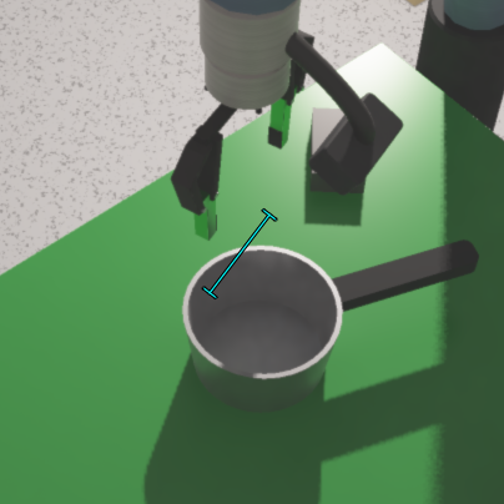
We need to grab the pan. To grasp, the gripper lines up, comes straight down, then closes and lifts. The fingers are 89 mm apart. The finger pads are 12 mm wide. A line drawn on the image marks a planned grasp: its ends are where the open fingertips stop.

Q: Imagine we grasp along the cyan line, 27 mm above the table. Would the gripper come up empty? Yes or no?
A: Yes
